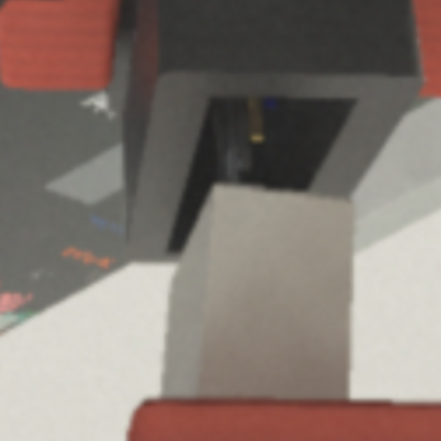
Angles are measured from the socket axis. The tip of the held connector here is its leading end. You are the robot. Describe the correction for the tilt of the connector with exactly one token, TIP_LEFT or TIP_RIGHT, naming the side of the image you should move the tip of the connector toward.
TIP_LEFT
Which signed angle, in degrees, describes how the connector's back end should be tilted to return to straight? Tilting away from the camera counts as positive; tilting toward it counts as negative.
-4°
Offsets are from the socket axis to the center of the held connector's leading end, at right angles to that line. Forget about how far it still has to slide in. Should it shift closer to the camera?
Yes
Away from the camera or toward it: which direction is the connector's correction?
Toward the camera.
